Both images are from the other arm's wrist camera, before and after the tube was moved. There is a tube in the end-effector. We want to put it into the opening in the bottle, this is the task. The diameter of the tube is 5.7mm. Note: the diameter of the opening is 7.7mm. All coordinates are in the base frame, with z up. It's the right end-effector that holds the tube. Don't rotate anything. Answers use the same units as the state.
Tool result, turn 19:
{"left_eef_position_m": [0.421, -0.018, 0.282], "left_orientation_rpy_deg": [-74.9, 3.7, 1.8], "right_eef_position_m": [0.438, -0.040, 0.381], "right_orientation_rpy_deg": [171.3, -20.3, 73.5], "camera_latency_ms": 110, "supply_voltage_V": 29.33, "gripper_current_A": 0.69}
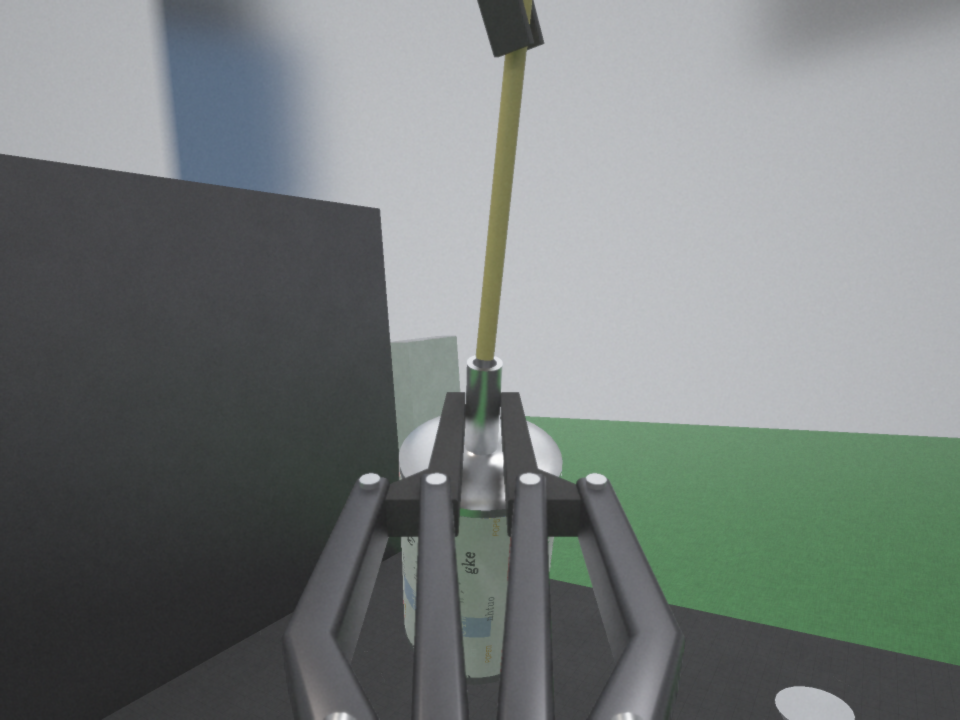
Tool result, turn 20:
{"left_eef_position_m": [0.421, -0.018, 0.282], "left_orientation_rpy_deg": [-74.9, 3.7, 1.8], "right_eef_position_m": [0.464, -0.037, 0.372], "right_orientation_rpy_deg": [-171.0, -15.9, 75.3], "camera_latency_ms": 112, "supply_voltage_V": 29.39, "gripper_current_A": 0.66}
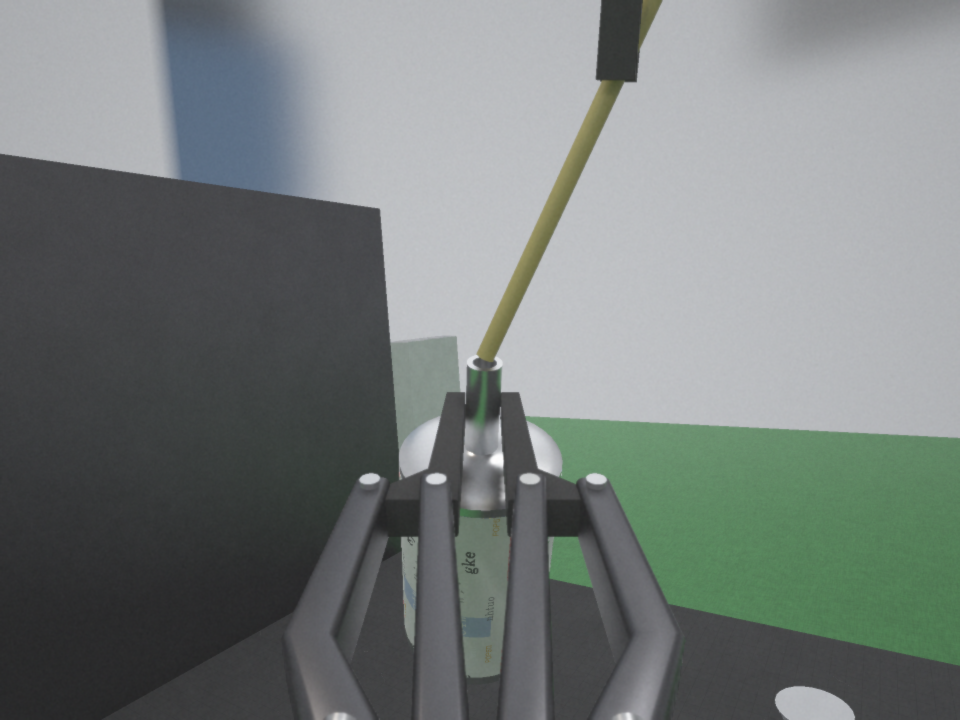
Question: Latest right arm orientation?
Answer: [-171.0, -15.9, 75.3]
